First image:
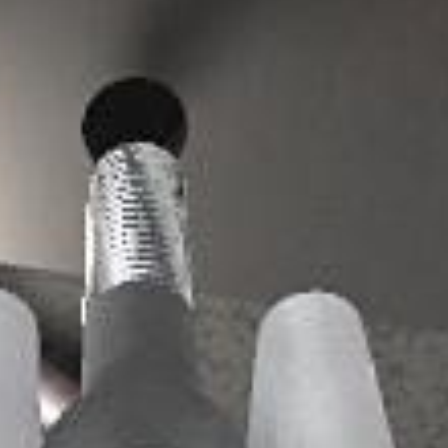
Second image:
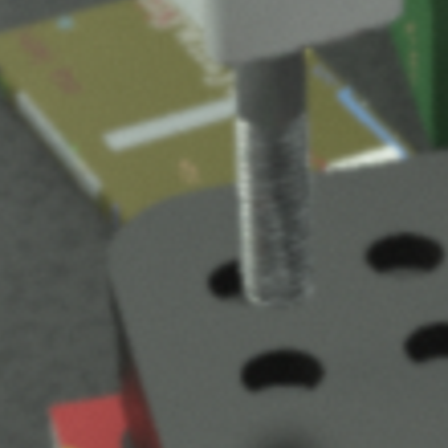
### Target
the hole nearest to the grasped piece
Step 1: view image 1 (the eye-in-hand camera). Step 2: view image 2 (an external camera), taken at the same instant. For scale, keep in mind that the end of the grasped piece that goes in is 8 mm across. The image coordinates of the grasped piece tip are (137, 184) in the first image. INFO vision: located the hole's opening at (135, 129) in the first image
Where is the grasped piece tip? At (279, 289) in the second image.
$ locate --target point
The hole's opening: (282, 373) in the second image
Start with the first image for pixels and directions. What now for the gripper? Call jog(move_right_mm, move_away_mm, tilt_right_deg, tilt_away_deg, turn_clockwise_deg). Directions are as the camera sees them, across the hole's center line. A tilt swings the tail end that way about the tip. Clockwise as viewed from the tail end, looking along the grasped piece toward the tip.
jog(-0.1, 0.0, 0, 0, 0)
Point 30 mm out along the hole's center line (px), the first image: (139, 296)
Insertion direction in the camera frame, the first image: [0.02, -0.62, 0.79]
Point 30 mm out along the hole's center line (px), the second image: (273, 145)
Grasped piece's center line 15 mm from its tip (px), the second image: (274, 173)
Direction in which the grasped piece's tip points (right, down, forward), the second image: [0.01, 0.91, 0.42]
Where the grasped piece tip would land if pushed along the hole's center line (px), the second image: (282, 373)
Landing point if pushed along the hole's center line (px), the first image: (135, 129)
